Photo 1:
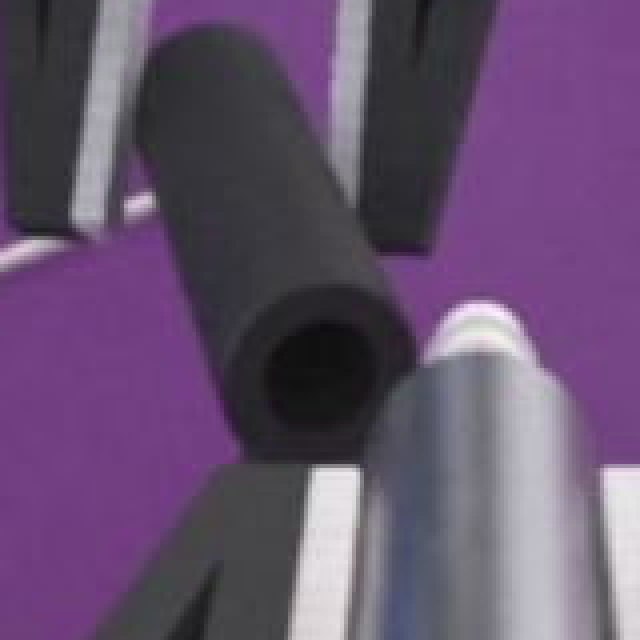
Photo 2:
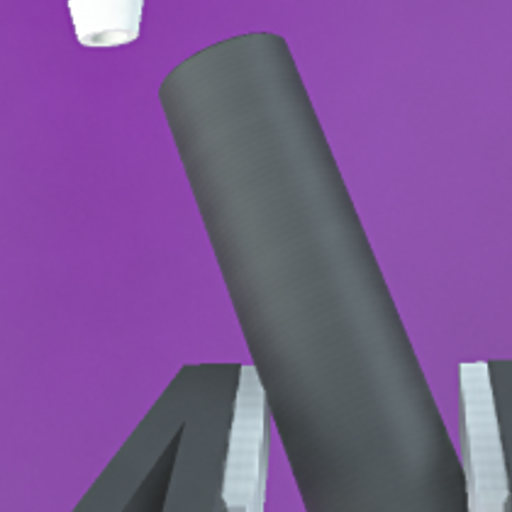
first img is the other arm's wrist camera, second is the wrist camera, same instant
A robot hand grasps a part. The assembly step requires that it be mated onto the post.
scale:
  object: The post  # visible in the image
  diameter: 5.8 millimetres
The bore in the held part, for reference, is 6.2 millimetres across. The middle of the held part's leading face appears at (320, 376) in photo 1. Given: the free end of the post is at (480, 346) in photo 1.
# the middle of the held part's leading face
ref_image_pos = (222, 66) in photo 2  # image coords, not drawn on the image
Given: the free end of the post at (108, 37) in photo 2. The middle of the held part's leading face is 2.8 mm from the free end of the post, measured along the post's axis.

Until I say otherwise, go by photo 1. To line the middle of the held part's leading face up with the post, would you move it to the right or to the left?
Right

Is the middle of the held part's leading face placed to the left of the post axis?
Yes

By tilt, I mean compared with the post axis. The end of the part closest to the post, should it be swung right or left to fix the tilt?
It should be swung left.

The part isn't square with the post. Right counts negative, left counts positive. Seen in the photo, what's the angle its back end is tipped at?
16°

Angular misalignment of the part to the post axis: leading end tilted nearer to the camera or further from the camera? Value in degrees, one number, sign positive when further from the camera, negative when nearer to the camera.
4

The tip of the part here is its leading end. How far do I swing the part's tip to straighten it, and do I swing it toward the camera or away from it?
4°, toward the camera

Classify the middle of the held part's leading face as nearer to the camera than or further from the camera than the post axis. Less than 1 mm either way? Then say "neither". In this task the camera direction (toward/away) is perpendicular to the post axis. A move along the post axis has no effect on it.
Further

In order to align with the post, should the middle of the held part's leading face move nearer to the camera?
Yes
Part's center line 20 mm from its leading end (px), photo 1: (253, 211)
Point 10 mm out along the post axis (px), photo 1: (480, 272)
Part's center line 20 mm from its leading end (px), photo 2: (316, 312)
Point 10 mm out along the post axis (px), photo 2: (115, 168)
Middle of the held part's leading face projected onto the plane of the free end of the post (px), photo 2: (218, 32)
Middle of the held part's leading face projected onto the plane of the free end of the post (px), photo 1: (317, 399)

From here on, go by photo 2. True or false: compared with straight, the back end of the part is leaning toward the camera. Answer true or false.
true

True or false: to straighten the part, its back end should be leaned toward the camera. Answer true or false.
false
